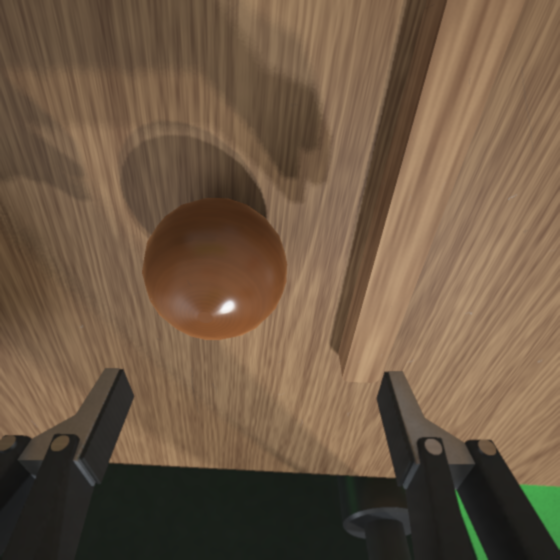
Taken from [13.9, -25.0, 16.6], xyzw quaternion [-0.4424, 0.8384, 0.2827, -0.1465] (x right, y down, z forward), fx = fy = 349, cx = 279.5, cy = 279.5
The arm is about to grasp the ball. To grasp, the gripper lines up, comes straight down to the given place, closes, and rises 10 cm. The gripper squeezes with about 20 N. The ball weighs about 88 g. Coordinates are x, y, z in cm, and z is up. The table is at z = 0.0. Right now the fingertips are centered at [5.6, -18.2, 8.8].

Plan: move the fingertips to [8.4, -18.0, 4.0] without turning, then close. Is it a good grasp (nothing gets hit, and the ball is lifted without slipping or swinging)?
Yes

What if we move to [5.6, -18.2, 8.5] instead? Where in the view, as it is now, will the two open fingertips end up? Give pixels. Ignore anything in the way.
[132, 375] and [377, 377]

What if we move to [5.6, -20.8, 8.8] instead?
[180, 356] and [449, 359]

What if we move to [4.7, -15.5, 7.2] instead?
[116, 384] and [323, 386]
